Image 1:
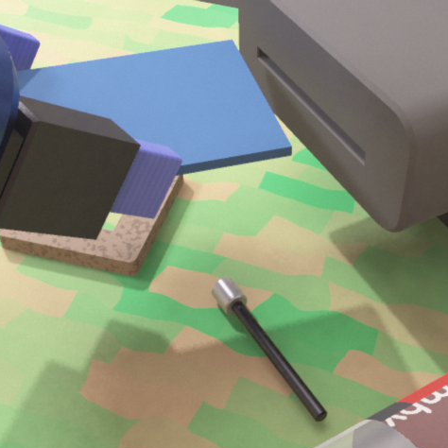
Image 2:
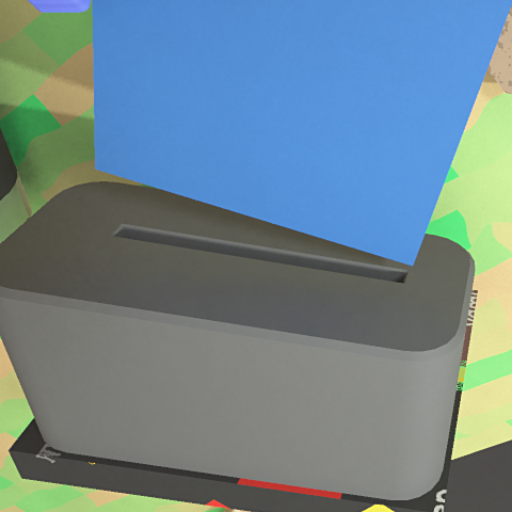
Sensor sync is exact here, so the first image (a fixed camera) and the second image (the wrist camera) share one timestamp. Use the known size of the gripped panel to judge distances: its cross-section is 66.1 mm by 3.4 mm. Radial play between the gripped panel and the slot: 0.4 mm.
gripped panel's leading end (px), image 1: (259, 92)
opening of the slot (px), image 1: (306, 101)
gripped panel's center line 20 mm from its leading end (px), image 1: (199, 102)
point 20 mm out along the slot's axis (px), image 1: (253, 119)
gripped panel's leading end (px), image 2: (264, 216)
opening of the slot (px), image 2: (262, 253)
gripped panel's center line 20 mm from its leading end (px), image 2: (278, 137)
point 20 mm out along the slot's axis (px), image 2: (256, 179)
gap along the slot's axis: 16 mm
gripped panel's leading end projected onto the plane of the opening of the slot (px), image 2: (268, 273)
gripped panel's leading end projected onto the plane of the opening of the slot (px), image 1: (301, 78)
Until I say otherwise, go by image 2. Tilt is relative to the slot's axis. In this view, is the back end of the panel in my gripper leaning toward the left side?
No
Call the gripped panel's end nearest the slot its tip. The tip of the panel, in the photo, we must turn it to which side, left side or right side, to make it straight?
right
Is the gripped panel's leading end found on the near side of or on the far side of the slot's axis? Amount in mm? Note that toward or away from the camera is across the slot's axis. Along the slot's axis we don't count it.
8 mm to the near side
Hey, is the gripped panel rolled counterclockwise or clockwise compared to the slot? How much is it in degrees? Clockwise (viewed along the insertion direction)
2.7° counterclockwise
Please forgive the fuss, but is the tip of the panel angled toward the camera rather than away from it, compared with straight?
No
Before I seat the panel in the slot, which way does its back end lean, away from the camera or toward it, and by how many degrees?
Toward the camera, by 6.0 degrees.
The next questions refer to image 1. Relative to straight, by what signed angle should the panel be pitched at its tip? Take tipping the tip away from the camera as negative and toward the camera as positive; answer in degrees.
-8.5°
